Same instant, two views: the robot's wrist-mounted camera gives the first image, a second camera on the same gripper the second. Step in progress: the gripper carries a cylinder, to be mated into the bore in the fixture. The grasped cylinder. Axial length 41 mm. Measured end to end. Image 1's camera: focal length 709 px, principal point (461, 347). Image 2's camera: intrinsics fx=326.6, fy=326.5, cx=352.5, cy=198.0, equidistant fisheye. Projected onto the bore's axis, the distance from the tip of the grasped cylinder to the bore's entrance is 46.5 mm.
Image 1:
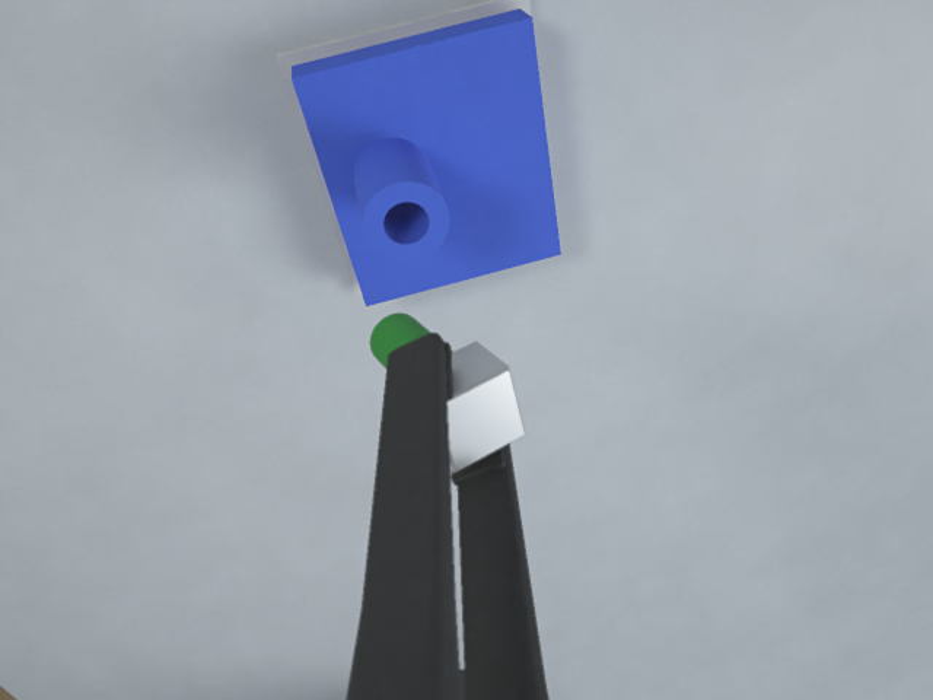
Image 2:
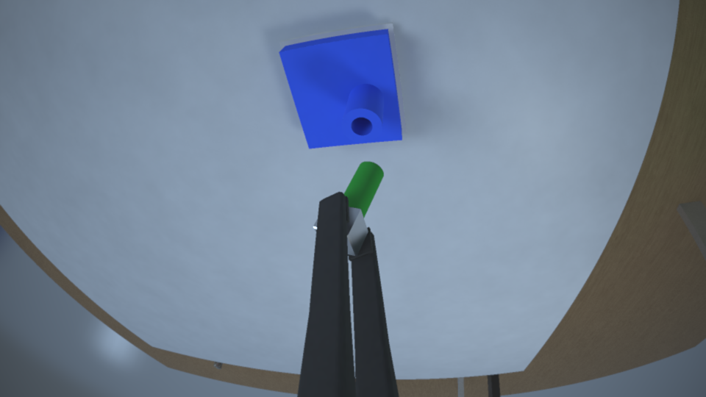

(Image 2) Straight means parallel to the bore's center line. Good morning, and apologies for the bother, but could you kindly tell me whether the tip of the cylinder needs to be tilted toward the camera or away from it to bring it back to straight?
Away

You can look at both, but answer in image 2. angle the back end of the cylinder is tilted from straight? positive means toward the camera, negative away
-11°

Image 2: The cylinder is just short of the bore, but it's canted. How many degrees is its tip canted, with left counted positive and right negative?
-16°

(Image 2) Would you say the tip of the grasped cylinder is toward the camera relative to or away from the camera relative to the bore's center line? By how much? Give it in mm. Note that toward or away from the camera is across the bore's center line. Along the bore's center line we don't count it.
6 mm toward

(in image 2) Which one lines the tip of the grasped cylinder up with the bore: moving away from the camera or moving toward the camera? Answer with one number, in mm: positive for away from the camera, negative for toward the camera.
6

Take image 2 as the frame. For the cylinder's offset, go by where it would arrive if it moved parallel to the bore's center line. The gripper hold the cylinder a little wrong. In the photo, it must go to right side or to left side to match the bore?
Left side
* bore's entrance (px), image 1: (406, 223)
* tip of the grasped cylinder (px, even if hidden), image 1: (394, 337)
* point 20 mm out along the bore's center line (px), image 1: (416, 257)
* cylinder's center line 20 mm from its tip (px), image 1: (432, 373)
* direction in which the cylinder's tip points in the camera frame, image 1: [-0.45, -0.37, 0.81]
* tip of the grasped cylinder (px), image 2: (372, 169)
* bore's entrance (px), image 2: (361, 126)
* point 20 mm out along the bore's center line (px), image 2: (358, 145)
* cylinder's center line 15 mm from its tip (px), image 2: (360, 193)
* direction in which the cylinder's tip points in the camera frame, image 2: [0.38, -0.74, 0.55]
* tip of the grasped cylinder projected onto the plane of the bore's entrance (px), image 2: (377, 119)
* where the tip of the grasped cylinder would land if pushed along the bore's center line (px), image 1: (375, 244)
